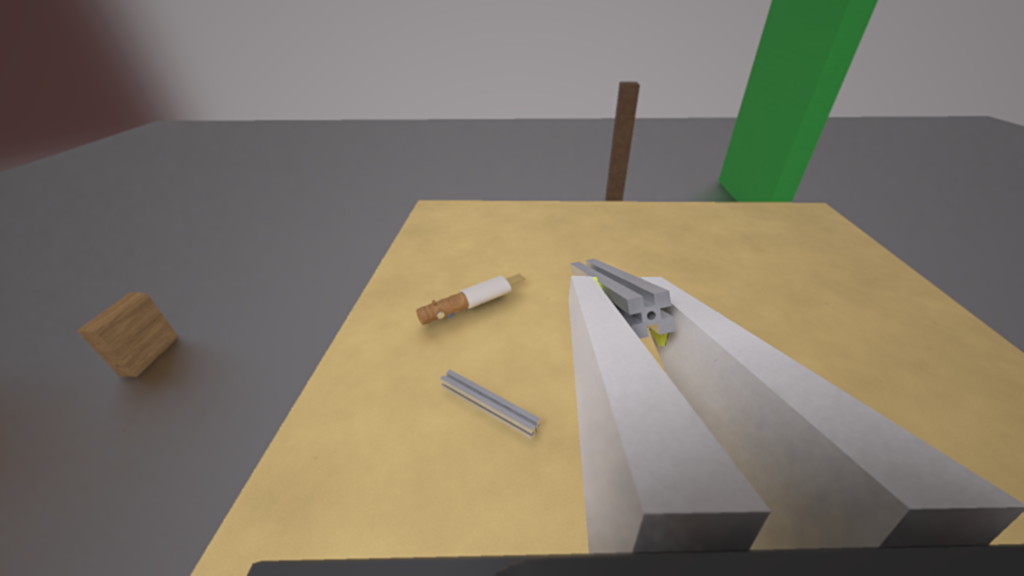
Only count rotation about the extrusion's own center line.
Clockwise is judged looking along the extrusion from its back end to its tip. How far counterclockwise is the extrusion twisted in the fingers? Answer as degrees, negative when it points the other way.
13
